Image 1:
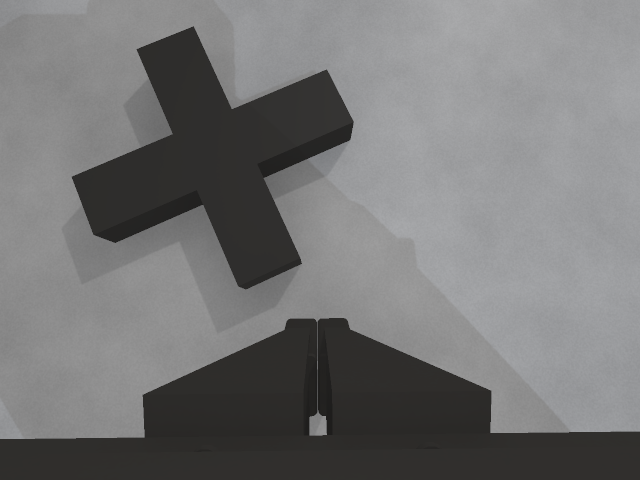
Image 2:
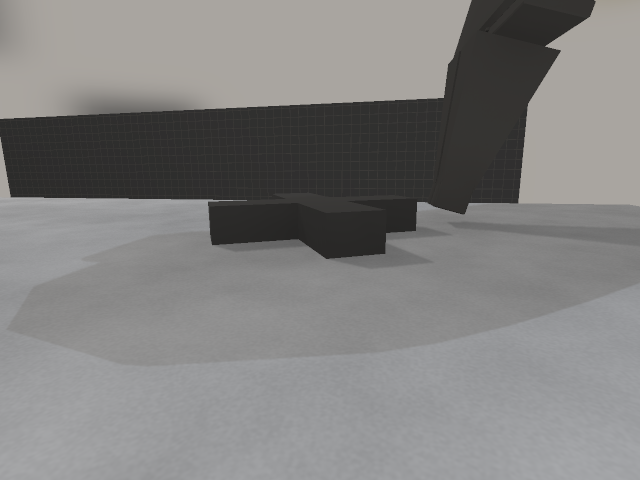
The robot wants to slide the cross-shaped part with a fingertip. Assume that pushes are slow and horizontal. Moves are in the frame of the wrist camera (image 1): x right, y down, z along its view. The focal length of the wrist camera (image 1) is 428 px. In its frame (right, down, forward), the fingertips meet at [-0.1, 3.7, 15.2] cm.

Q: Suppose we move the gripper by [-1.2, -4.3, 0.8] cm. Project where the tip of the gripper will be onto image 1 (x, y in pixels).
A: [284, 222]

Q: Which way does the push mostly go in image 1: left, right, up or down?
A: up

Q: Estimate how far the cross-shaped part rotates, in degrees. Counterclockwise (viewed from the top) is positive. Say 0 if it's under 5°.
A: 7

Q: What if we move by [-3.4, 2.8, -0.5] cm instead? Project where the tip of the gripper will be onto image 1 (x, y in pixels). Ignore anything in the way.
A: [216, 427]
